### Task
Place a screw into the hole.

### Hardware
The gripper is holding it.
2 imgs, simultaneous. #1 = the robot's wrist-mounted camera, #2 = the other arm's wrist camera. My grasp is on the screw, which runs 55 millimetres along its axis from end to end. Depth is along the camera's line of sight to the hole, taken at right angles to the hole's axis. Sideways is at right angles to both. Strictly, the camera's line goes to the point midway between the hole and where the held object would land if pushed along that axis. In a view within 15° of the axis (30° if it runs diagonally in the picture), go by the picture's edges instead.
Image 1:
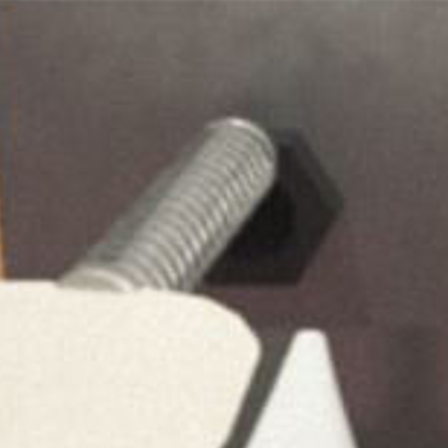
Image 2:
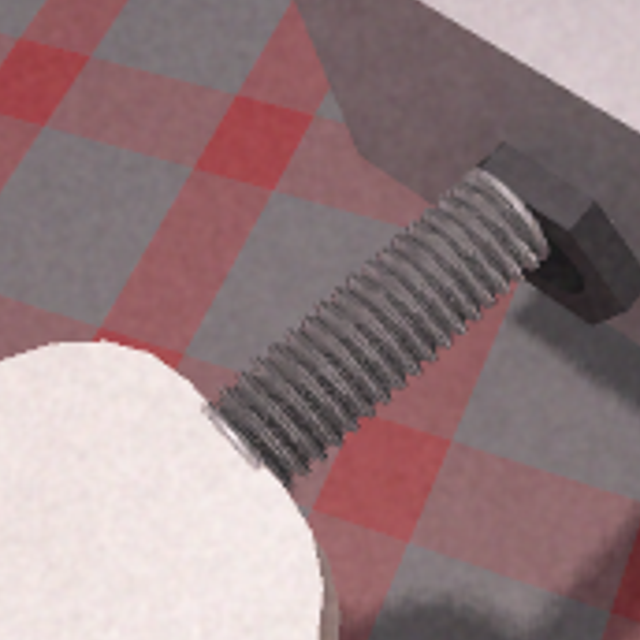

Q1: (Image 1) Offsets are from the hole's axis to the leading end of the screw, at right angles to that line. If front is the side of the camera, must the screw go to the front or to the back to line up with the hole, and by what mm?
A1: To the back, 6.3 mm.
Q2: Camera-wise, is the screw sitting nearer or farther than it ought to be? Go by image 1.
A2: nearer
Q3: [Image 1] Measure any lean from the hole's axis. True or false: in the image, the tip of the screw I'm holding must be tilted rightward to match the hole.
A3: False
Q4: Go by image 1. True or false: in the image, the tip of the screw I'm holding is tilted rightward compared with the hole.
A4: True
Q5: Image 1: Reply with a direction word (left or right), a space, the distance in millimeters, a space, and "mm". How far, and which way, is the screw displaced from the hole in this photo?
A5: left 4.3 mm
